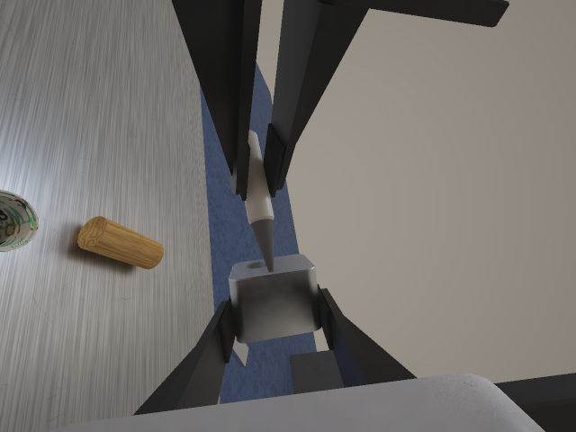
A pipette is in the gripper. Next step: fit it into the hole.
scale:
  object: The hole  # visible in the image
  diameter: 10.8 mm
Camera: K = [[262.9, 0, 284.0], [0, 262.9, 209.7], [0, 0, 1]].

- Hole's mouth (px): (257, 265)
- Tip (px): (271, 272)
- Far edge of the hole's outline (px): (257, 262)
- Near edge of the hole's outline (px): (257, 268)
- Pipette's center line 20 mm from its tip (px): (261, 219)
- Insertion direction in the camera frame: [0.12, 0.99, 0.05]
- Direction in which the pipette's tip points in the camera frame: [0.21, 0.94, -0.29]
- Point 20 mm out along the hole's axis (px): (252, 220)
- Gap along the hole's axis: 2.3 mm
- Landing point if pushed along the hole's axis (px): (272, 278)
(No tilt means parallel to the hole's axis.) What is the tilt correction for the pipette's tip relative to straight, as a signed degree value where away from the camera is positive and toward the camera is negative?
+19.8°
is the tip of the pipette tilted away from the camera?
no
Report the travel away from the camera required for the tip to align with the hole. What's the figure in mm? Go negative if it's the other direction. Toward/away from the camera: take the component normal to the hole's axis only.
22.8
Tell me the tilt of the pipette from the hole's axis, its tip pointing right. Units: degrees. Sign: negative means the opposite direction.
3.4
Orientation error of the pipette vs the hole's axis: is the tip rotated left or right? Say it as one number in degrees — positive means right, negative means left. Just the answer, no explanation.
3.4
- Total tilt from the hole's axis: 20.0°
